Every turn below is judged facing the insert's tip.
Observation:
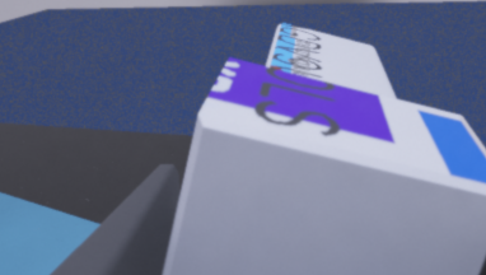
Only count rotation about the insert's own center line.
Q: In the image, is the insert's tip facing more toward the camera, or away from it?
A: Away

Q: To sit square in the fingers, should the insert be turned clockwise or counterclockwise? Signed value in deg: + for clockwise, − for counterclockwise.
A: 14.9
